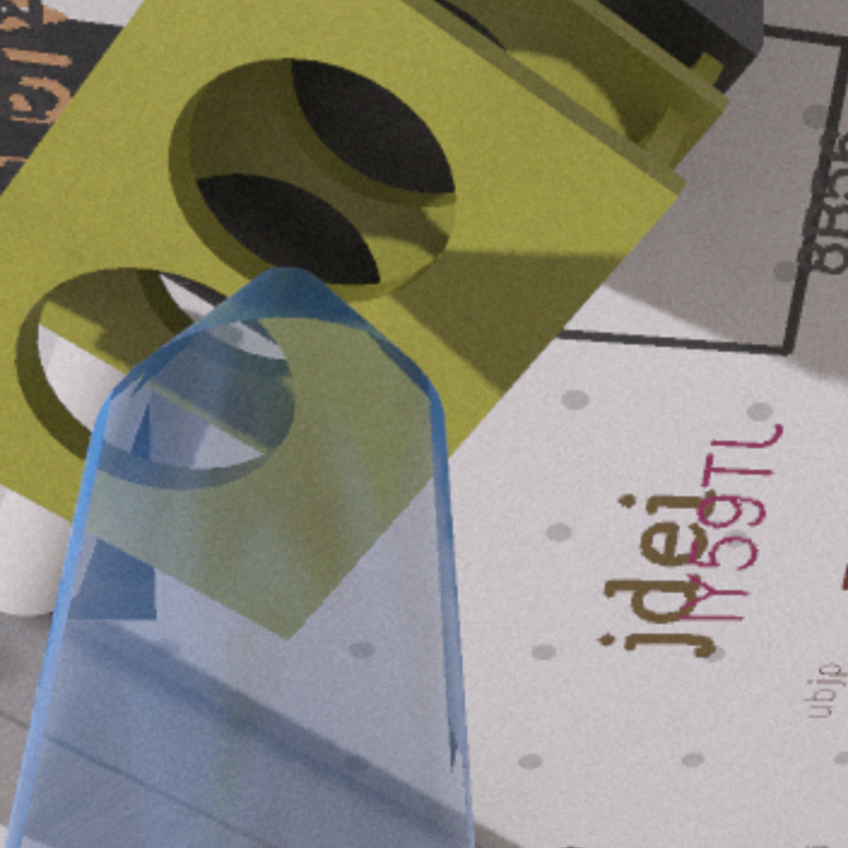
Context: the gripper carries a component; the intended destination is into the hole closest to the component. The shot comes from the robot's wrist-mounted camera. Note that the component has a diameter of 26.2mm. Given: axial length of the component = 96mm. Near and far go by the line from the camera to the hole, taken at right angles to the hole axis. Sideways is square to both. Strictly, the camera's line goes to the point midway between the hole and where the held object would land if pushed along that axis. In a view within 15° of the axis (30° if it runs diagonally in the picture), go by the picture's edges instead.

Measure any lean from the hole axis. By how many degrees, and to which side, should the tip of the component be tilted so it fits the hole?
19° to the right
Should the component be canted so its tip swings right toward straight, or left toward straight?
Right
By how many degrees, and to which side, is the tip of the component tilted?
19° to the left
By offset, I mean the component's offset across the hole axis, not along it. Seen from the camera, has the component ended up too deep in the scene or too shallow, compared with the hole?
Too deep
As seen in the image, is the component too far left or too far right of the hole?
Too far right
